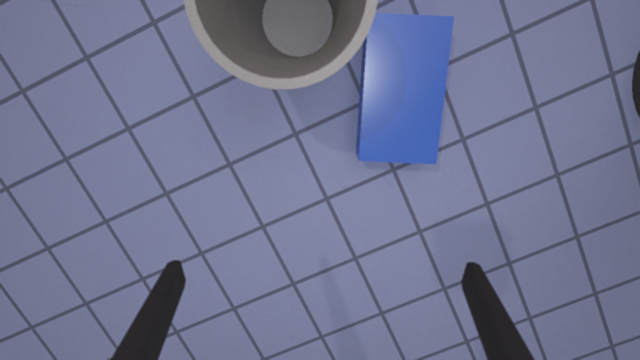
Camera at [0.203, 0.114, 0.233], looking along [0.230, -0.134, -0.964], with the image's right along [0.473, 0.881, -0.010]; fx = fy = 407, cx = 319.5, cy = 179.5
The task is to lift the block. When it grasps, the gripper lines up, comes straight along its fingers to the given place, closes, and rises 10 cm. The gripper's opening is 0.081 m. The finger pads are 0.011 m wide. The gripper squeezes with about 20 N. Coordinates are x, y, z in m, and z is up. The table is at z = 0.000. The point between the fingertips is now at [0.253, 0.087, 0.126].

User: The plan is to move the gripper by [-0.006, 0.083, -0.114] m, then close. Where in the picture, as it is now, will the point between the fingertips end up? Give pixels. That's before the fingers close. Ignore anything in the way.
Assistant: [457, 91]

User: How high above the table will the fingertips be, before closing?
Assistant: 0.012 m

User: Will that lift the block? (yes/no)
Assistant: no
